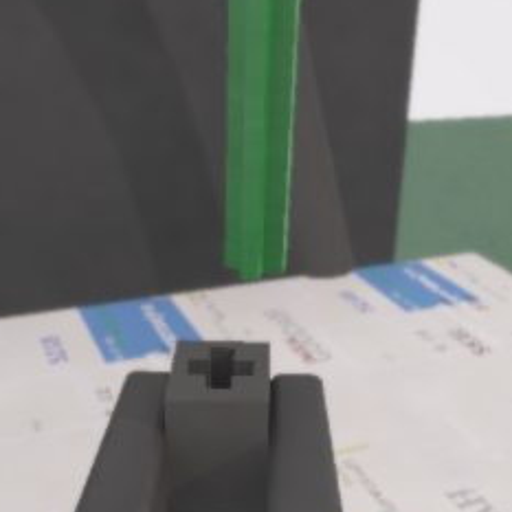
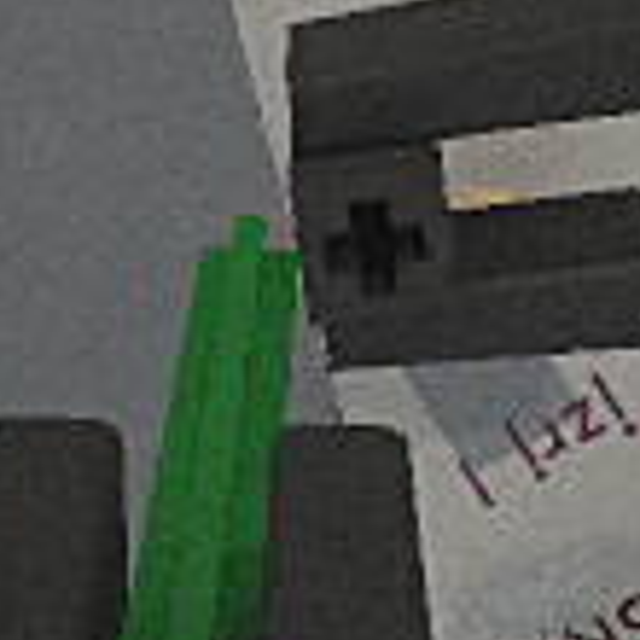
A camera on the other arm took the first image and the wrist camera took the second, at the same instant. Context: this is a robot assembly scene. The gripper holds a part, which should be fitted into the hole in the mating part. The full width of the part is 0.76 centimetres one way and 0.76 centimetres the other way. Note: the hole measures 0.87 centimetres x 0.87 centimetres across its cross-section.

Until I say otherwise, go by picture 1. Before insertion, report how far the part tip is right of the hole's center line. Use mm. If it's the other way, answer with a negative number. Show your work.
Tip at [255, 266], hole at [220, 367]
Gap along the axis ≈ 9.7 mm
Pushed straight in, it lands at [255, 327]
Its miss has a component of 35.6 px right
Scale that way ≈ 7.55 px/mm
Offset = 35.6 / 7.55 = 4.7 mm
So: +4.7
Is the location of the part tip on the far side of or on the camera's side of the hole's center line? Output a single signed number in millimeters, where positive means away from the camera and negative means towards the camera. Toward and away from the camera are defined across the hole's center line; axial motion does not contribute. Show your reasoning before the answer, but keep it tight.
Picture 1: tip at [255, 266], hole at [220, 367]
Picture 2: tip at [250, 262], hole at [374, 248]
Let g be the gap along the axis, d the offset away from picture 1's camera, and s the offset to the right in picture 1
s ≈ 4.7 mm
In picture 1 it looks 13.0 mm out along the axis: 0.8 g + 0.59 d - 0.02 s = 13.0
In picture 2 it looks -9.7 mm across the axis (right is positive): -0.99 d - 0.17 s = -9.7
Solving: g = 9.7 mm, d = 9.0 mm
So: +9.0
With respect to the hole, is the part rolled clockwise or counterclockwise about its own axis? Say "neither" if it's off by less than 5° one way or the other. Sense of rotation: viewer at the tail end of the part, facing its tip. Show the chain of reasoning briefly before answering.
Across its tip, its midline runs from [227, 262] to [283, 270]
Matched to the hole, that would run from [226, 265] to [284, 267]
So it's rolled about 10° clockwise
So: clockwise
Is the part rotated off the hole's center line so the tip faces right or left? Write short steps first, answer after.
Tip at [255, 266]
30 mm back along its center line: [263, 37]
If it were straight, that would be at [255, 37]
The difference has a component of 7.1 px right
At about 8.74 px/mm, that's 7.1 / 8.74 = 0.8 mm
Its tail end leans asin(0.8 / 30) = 2° that way, so its tip points left
So: left
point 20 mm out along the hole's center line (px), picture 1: [216, 227]
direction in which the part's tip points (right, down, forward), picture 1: [-0.04, 0.88, 0.47]
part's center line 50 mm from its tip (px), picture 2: [202, 590]
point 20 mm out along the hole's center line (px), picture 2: [376, 352]
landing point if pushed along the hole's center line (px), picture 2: [255, 216]
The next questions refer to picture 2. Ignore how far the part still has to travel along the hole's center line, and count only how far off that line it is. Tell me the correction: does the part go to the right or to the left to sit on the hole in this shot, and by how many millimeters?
To the right, 9.9 millimeters
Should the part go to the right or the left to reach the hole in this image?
The right
